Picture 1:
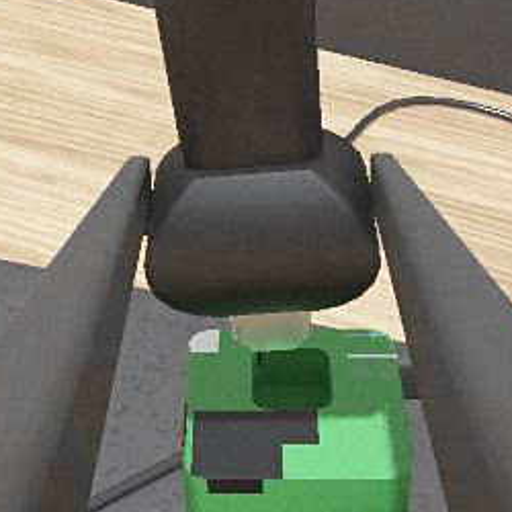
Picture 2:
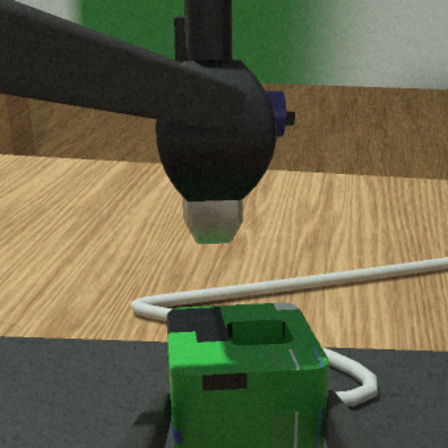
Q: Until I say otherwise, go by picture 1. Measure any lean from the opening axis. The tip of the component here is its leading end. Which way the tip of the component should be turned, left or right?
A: It should be turned to the left.
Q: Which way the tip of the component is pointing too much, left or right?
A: It points too much to the right.
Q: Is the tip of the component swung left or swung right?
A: It's swung right.
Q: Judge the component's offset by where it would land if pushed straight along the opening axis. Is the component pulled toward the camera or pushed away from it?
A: pulled
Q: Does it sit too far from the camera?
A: No.
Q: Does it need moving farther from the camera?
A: Yes.
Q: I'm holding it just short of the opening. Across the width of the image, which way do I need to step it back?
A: To the right.
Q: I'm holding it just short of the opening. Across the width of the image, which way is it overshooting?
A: To the left.
